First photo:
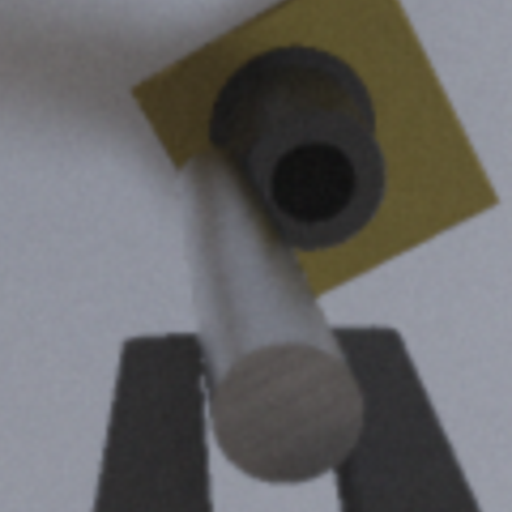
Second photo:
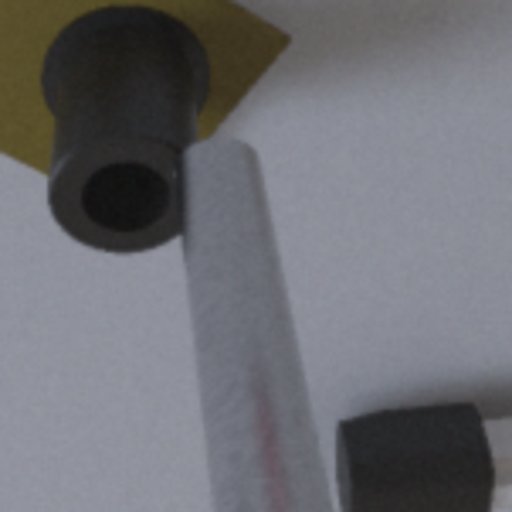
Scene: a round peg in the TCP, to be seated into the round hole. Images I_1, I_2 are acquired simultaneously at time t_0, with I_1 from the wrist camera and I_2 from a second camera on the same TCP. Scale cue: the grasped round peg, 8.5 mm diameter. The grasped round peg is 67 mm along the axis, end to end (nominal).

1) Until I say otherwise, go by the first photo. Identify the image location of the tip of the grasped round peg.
(218, 188)
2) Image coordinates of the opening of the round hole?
(313, 183)
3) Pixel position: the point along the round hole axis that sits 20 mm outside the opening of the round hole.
(339, 250)
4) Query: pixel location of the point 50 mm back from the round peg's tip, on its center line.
(260, 329)
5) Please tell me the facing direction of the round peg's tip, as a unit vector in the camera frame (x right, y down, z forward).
[0.04, -0.30, 0.95]
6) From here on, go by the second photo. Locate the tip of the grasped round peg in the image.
(217, 170)
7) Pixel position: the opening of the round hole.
(125, 197)
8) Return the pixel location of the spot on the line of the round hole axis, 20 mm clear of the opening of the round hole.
(124, 352)
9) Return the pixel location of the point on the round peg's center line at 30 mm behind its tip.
(263, 451)
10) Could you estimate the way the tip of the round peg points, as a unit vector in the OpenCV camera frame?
[-0.17, -0.59, 0.79]
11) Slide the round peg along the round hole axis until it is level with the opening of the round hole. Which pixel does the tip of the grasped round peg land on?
(216, 159)
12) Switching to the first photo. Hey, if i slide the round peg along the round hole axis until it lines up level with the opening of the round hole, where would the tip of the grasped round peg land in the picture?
(217, 184)
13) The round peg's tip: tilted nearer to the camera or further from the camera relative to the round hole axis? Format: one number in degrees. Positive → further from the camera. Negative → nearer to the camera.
6.5
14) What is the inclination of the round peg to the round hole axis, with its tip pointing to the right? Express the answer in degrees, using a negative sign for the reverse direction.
-2.0
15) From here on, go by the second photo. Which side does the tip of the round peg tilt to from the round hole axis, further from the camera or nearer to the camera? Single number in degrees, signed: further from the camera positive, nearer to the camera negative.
-6.3
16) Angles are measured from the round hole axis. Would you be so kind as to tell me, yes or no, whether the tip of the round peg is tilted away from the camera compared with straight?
No
